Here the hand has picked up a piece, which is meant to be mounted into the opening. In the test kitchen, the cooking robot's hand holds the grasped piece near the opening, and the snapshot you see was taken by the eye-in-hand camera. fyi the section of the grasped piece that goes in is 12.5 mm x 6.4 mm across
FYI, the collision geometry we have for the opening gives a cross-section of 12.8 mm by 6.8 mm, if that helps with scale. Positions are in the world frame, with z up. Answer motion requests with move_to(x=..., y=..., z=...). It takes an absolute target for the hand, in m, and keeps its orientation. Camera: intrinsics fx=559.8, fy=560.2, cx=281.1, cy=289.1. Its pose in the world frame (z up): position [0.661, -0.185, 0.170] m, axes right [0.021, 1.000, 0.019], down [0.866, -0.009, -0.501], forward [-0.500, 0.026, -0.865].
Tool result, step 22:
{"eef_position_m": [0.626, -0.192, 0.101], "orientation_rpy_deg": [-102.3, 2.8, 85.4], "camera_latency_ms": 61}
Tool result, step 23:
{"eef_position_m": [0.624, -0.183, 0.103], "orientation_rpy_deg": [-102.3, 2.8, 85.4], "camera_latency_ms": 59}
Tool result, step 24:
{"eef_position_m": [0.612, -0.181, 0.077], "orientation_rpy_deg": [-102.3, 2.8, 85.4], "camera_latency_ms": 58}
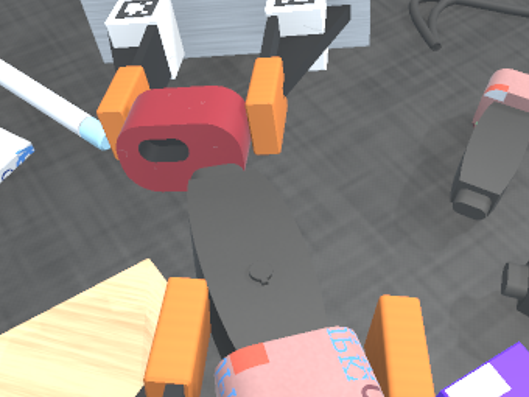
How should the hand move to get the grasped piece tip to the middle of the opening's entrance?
move_to(x=0.600, y=-0.195, z=0.072)
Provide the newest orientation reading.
[-102.3, 2.8, 85.4]
